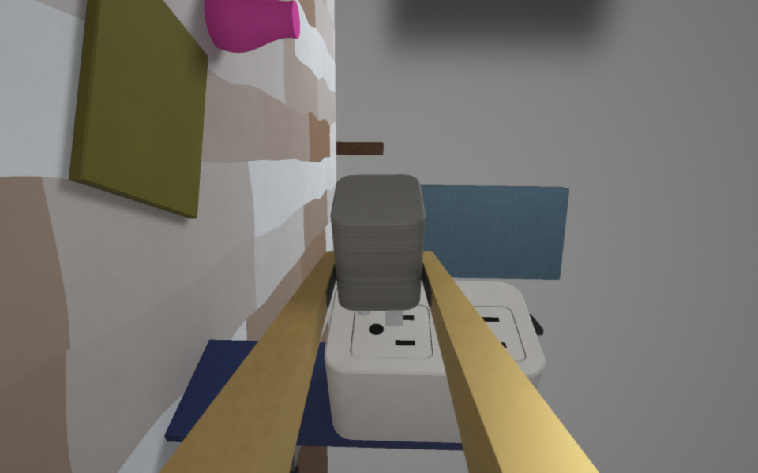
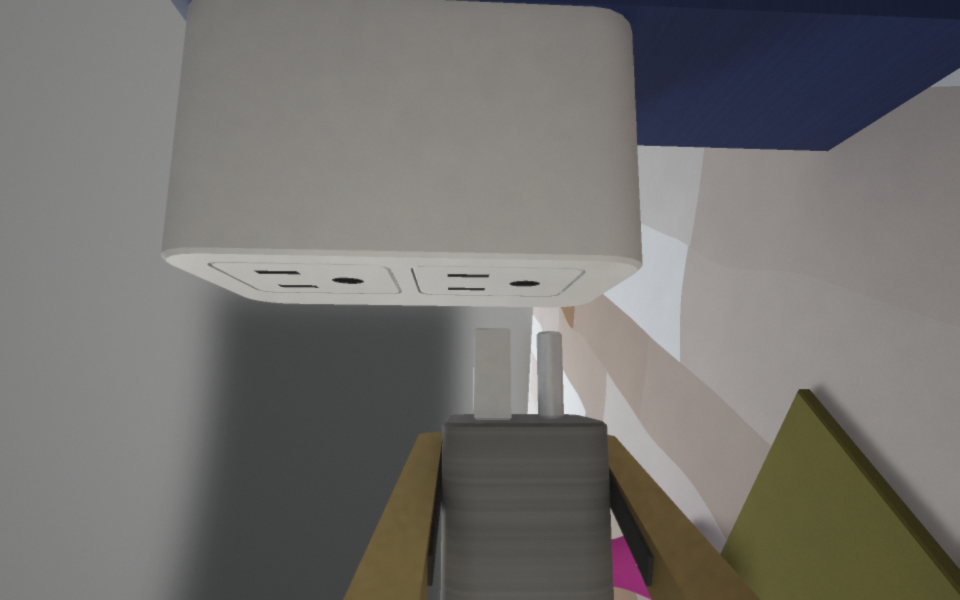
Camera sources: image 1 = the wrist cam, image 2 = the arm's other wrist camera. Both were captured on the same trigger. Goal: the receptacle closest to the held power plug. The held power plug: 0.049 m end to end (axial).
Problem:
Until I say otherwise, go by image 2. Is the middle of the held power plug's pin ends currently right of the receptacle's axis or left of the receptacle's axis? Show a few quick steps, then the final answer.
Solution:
Tip at (518, 332), receptacle at (494, 283)
Gap along the axis ≈ 9.3 mm
Pushed straight in, it lands at (517, 283)
Its miss has a component of 23.7 px right
Scale that way ≈ 5.24 px/mm
Offset = 23.7 / 5.24 = 4.5 mm
=> right
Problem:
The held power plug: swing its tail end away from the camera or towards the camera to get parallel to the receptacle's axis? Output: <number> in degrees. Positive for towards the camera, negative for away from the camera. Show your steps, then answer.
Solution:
Tip at (518, 332)
30 mm back along its center line: (520, 499)
If it were straight, that would be at (518, 499)
The difference has a component of 0.0 px away from the camera
At about 1.17 px/mm, that's 0.0 / 1.17 = 0.0 mm
Its tail end leans asin(0.0 / 30) = 0° that way
=> 0
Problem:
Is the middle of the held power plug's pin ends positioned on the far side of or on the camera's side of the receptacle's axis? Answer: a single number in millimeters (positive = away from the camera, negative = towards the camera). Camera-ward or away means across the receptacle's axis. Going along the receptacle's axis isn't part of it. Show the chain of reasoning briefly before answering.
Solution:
Image 2: tip at (518, 332), receptacle at (494, 283)
Image 1: tip at (379, 312), receptacle at (391, 329)
Let g be the gap along the axis, d the offset away from image 2's camera, and s the offset to the right in image 2
s ≈ 4.5 mm
In image 2 it looks 9.2 mm out along the axis: 0.98 g + 0.2 d = 9.2
In image 1 it looks 6.1 mm out along the axis: 0.67 g + 0.74 d - 0.08 s = 6.1
Solving: g = 9.3 mm, d = 0.3 mm
=> 0.3
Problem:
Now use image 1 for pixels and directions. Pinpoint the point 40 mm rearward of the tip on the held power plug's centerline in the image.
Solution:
(378, 222)
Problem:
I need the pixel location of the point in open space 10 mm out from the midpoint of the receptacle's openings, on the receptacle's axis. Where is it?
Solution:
(391, 311)
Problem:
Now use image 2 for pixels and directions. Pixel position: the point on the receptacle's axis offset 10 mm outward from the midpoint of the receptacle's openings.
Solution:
(493, 335)
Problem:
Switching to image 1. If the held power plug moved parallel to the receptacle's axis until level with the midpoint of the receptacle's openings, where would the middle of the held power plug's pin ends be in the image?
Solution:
(379, 329)
